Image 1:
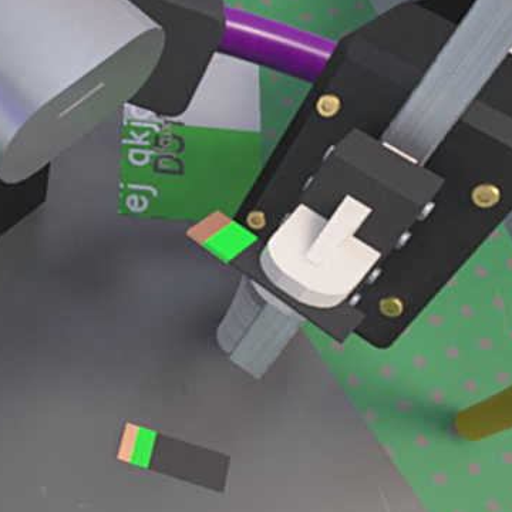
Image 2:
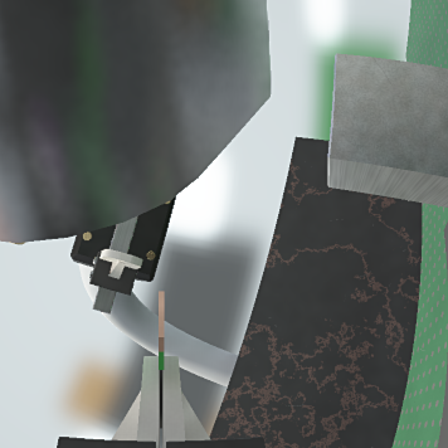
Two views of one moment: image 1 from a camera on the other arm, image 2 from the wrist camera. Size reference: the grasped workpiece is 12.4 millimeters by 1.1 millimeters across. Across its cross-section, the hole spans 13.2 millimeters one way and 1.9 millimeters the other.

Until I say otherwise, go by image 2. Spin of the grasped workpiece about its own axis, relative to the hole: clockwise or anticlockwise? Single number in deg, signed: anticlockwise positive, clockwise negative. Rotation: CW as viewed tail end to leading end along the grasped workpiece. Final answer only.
-27
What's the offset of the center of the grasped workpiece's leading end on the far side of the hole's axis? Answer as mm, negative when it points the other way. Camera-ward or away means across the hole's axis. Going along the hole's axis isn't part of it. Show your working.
Image 2: leading end at (161, 313), hole at (114, 117)
Image 1: leading end at (202, 221), hole at (82, 97)
Let g be the gap along the axis, d the offset away from image 2's camera, and s the offset to the right in image 2
s ≈ 1.7 mm
In image 2 it looks 36.7 mm out along the axis: 0.97 g - 0.25 d = 36.7
In image 1 it looks 2.5 mm across the axis (down is positive): 0.41 d + 0.91 s = 2.5
Solving: g = 38.4 mm, d = 2.3 mm
=> 2.3
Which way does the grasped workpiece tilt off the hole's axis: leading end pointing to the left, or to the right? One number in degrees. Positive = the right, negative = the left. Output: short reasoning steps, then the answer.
Leading end at (161, 313)
30 mm back along its center line: (161, 396)
If it were straight, that would be at (176, 394)
The difference has a component of 15.3 px to the left
At about 4.03 px/mm, that's 15.3 / 4.03 = 3.8 mm
Its tail end leans asin(3.8 / 30) = 7° that way, so its leading end points to the right
=> 7
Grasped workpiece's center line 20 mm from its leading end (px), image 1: (284, 280)
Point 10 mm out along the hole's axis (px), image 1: (114, 125)
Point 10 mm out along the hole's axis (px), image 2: (127, 184)
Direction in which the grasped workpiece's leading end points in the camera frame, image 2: [0.00, -0.84, -0.54]
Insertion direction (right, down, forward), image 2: [-0.12, -0.83, -0.55]
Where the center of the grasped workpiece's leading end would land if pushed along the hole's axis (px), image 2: (126, 110)
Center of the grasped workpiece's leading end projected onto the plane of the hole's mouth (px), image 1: (73, 104)
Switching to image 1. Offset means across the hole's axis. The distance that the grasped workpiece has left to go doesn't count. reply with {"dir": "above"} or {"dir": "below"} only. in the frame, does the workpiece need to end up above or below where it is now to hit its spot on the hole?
{"dir": "above"}
